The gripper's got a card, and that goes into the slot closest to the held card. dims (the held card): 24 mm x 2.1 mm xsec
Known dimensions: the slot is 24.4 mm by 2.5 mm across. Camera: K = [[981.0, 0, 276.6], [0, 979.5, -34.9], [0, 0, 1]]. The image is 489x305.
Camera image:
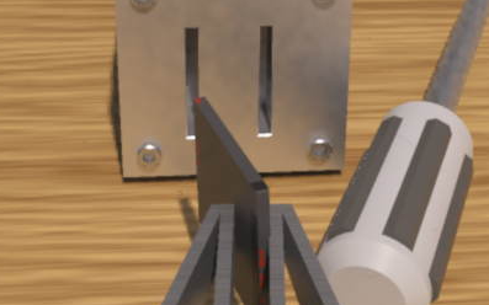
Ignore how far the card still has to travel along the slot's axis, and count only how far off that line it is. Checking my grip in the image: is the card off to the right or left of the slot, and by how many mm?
Right, 1.3 mm

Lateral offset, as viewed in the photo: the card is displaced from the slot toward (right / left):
Right

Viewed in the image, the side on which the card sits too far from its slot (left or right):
Right

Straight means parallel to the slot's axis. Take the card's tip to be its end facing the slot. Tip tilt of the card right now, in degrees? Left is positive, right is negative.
+15.4°

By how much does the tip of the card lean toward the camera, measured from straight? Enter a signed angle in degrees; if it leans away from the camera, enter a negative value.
-3.4°
